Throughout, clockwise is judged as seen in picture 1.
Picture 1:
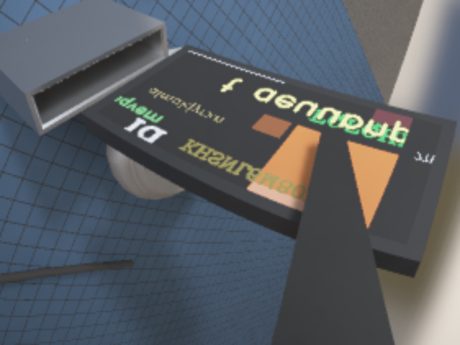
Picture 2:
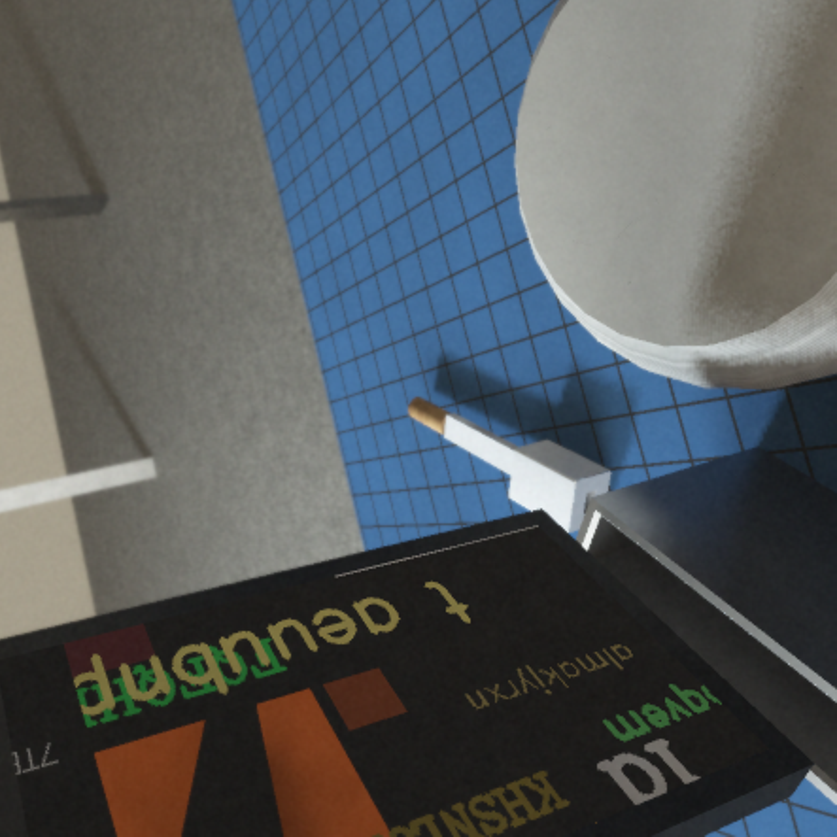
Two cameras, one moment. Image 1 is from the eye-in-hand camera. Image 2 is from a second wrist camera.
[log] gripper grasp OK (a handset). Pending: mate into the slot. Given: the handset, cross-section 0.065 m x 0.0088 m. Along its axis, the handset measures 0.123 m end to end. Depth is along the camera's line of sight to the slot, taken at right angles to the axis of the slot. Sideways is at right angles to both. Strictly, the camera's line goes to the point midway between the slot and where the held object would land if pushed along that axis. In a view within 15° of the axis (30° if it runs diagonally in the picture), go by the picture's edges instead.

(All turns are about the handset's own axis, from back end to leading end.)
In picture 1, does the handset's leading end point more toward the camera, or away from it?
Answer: away
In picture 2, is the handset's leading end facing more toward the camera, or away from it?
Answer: away
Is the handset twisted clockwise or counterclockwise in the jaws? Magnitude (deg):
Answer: clockwise, 7.4°
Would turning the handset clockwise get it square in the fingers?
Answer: no
